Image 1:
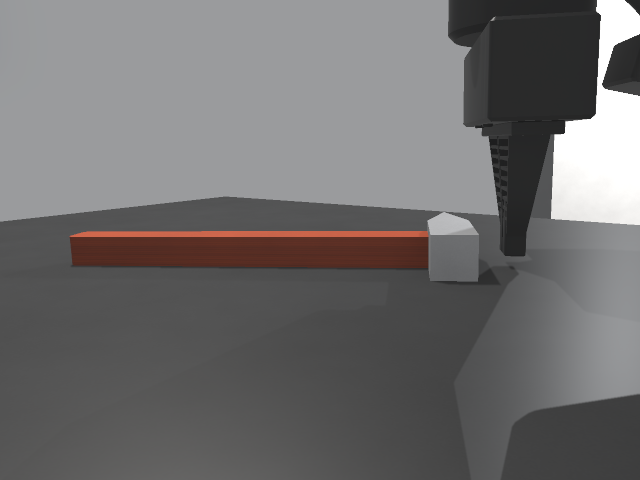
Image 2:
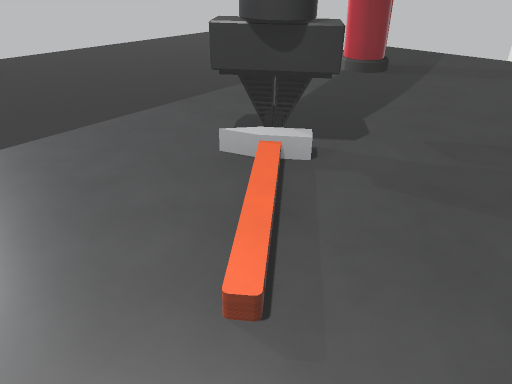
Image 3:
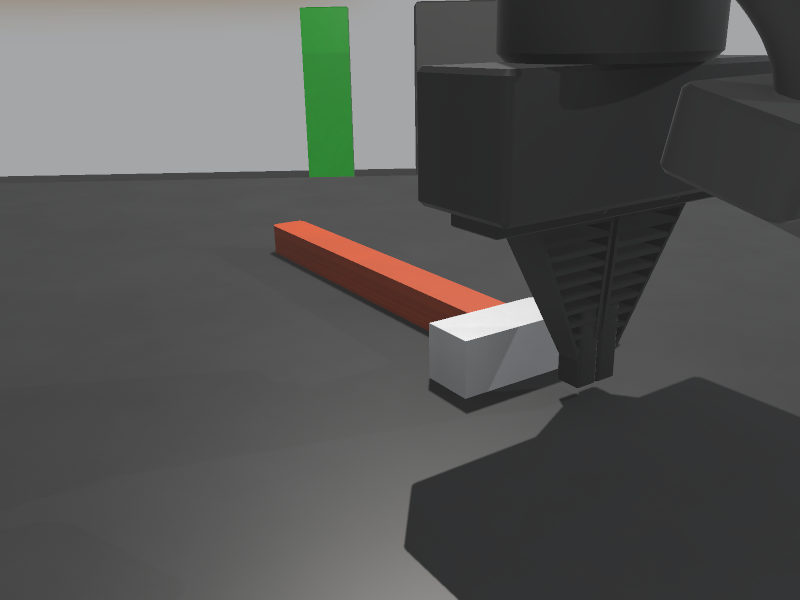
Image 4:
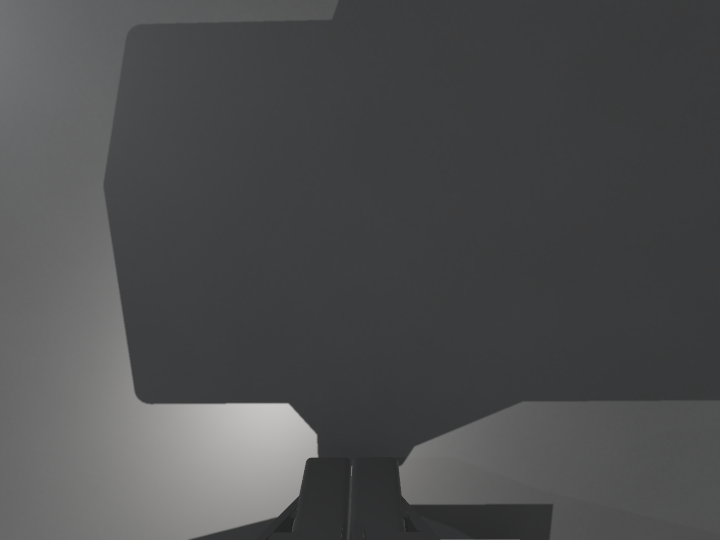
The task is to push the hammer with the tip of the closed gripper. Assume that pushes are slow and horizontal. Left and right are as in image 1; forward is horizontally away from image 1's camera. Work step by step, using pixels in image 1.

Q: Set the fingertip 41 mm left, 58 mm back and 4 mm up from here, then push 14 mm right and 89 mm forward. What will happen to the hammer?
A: Center of mass: [420, 245]
Path: [461, 270] to [448, 236]
Looking along the push, its line passes 17 mm right of the center of mass.
Pushing on the right turns it counterclockwise.
Answer: It slides, and turns counterclockwise by about 35° (seen from above).
